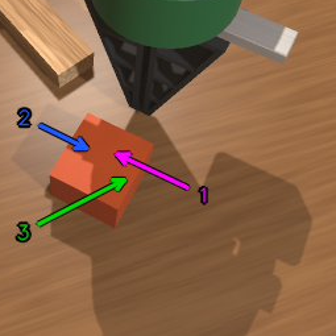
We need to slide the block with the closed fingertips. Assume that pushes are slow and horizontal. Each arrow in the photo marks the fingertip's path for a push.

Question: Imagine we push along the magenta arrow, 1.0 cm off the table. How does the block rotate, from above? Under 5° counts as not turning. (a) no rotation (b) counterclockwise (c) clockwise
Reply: b
